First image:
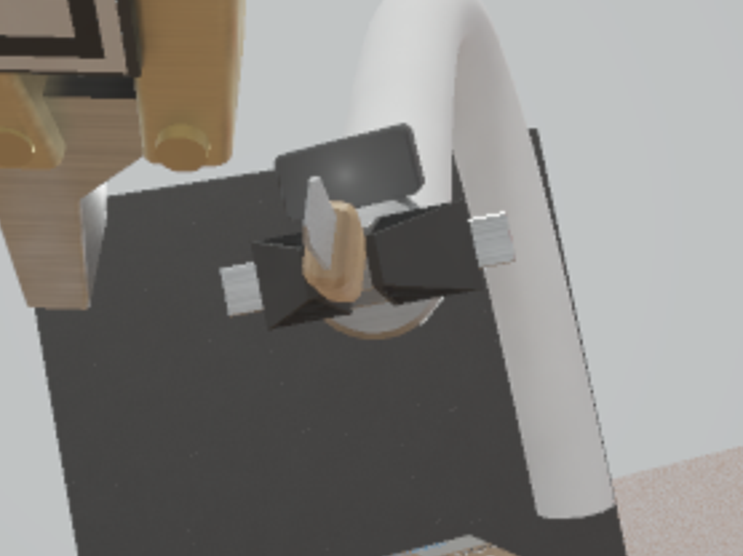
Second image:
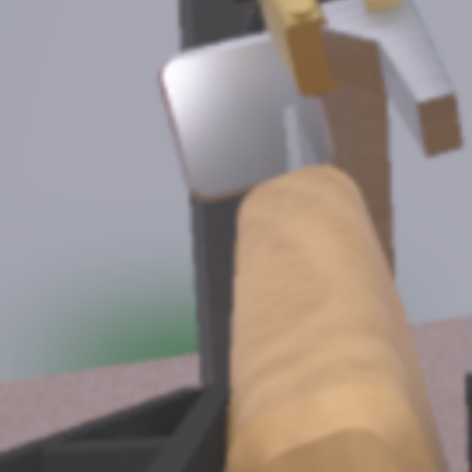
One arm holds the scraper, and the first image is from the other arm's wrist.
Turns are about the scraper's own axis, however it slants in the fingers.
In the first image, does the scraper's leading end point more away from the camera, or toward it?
Toward
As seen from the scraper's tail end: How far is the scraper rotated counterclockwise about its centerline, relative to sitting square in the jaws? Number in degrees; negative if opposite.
18
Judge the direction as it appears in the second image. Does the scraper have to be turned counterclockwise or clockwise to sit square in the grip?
Clockwise
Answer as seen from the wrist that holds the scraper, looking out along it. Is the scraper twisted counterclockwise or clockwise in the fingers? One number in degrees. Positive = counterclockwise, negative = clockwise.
18
